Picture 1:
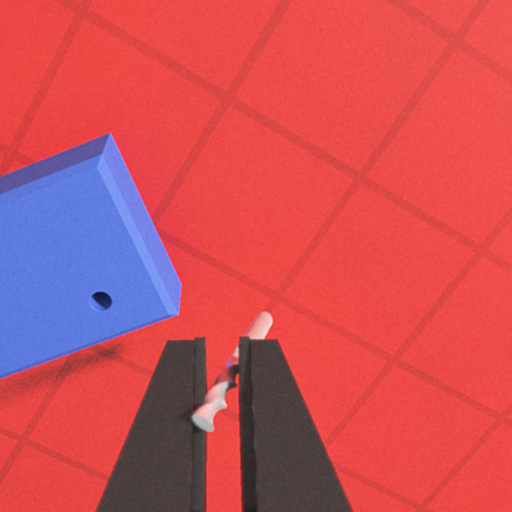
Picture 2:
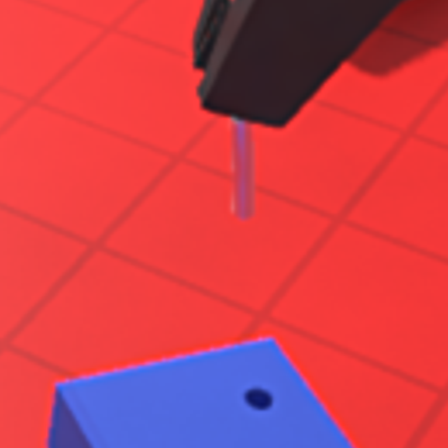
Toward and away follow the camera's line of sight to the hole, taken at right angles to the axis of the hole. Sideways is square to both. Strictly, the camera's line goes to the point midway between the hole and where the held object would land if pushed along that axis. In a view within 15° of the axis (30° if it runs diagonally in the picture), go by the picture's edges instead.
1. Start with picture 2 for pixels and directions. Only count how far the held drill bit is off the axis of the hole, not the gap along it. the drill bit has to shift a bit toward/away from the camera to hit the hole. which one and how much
toward, 29.4 mm
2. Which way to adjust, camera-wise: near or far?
Near.
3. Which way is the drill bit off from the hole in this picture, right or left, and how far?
Left, 8.6 mm
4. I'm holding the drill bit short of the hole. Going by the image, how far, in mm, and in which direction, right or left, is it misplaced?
8.6 mm, left
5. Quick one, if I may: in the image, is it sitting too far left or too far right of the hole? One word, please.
left
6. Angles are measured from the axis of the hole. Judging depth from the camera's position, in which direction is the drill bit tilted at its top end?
Toward the camera's position
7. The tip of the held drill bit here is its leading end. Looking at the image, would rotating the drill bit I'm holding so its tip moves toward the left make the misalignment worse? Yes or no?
No
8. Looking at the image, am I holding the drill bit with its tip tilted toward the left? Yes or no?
No
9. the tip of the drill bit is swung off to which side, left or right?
right
